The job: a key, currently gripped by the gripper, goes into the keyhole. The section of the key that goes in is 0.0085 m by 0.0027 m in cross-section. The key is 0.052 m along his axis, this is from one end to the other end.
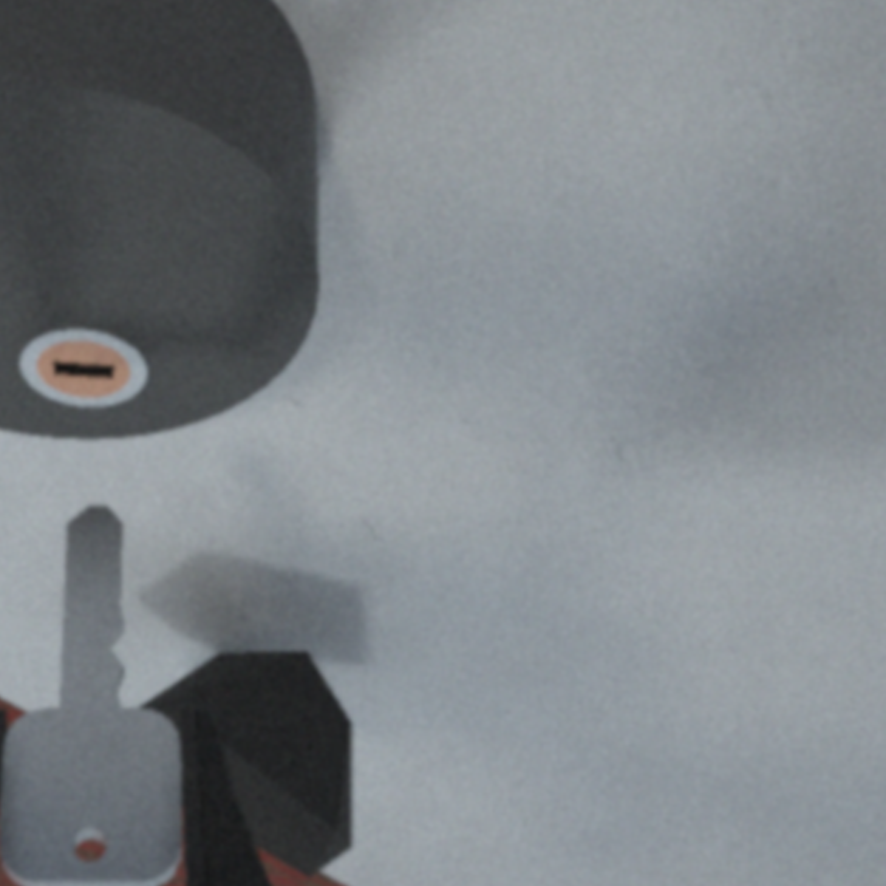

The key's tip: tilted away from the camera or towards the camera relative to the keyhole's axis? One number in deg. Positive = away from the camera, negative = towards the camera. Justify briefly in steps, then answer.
If it were straight, the key would be seen about 60° from end-on
It's seen about 57° from end-on
Its back end leans 60 - 57 = 3° towards the camera, so its tip points away from the camera
So: +3
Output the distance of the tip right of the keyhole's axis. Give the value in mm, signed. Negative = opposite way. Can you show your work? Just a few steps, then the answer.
Tip at x=98, y=510, keyhole at x=83, y=369
Gap along the axis ≈ 25.8 mm
Pushed straight in, it lands at x=112, y=364
Its miss has a component of 28.2 px right
Scale that way ≈ 6.55 px/mm
Offset = 28.2 / 6.55 = 4.3 mm
So: +4.3
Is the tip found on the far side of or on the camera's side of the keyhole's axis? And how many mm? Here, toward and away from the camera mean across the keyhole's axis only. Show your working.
Tip at x=98, y=510, keyhole at x=83, y=369
Gap along the axis ≈ 25.8 mm
Pushed straight in, it lands at x=112, y=364
Its miss has a component of 8.9 px towards the camera
Scale that way ≈ 3.91 px/mm
Offset = 8.9 / 3.91 = 2.3 mm
So: 2.3 mm to the camera's side
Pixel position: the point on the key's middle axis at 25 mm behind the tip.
x=94, y=672
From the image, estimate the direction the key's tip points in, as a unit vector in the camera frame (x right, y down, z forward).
[0.00, -0.82, 0.57]
